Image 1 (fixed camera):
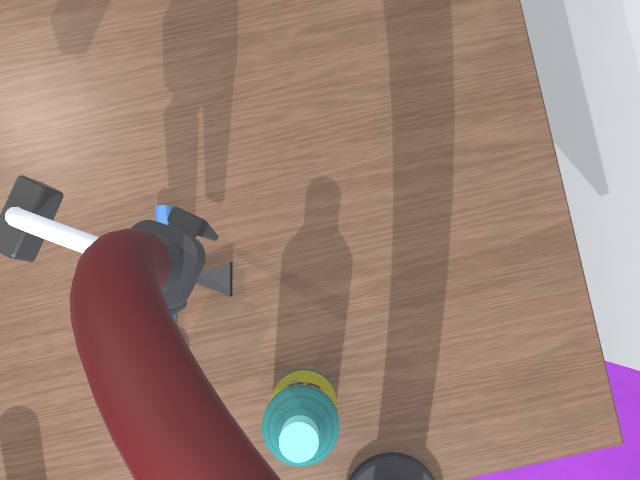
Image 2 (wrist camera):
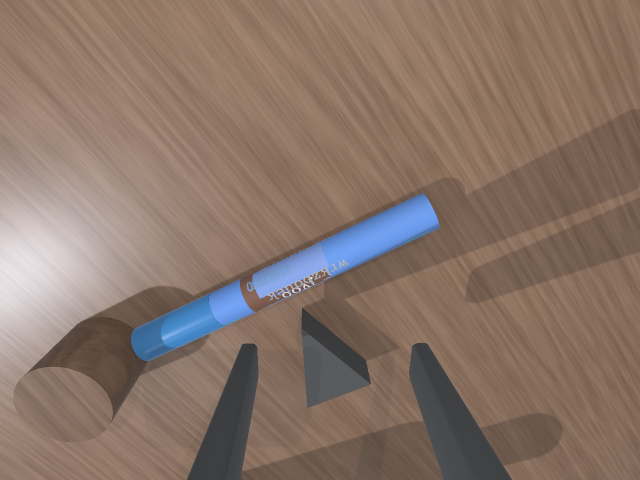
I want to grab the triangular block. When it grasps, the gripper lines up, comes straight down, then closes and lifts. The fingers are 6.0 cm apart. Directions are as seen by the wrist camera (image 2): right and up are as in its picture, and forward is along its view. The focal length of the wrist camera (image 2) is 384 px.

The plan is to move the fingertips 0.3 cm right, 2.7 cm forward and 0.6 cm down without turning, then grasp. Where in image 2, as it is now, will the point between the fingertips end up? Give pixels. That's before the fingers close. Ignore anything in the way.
(338, 354)

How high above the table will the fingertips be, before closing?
0.9 cm

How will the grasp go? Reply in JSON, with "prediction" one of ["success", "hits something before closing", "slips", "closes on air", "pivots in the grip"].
{"prediction": "success"}

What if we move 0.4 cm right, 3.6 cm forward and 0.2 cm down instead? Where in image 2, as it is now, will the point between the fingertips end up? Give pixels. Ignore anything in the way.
(340, 341)

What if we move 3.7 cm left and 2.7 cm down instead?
(240, 428)

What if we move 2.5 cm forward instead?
(332, 342)

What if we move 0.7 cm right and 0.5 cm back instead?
(352, 364)

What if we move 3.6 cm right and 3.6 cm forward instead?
(406, 336)

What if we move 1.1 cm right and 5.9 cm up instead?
(363, 210)

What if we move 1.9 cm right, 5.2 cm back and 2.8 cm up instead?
(414, 315)
